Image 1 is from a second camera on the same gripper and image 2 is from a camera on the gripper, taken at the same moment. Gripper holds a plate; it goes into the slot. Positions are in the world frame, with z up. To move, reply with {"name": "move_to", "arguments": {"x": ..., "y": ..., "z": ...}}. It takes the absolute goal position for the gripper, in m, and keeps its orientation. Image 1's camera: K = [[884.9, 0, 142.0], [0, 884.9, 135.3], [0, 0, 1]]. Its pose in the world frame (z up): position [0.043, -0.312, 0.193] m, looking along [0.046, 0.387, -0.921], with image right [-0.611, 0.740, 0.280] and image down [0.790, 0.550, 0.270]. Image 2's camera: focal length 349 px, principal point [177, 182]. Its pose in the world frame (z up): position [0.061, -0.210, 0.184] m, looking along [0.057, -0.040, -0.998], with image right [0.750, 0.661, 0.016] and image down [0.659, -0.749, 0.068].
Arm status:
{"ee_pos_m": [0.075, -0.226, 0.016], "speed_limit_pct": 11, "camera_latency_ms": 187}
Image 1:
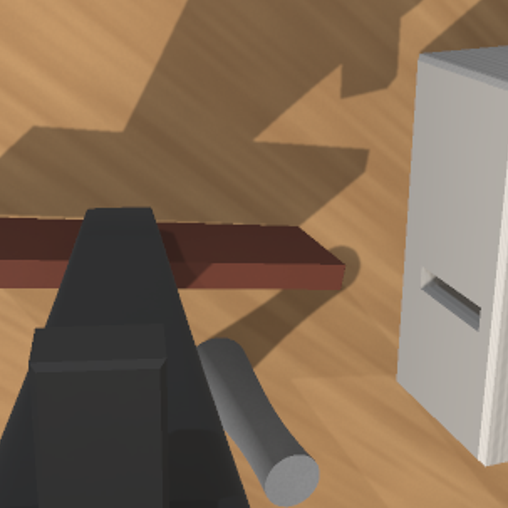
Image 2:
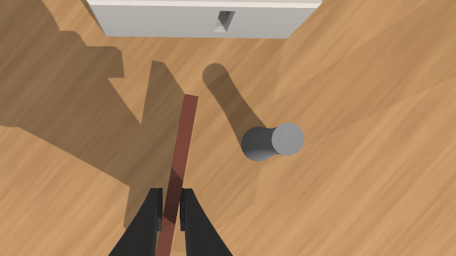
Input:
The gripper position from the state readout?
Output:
[0.075, -0.226, 0.016]

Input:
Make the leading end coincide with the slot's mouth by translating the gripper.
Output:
{"name": "move_to", "arguments": {"x": 0.064, "y": -0.191, "z": 0.020}}
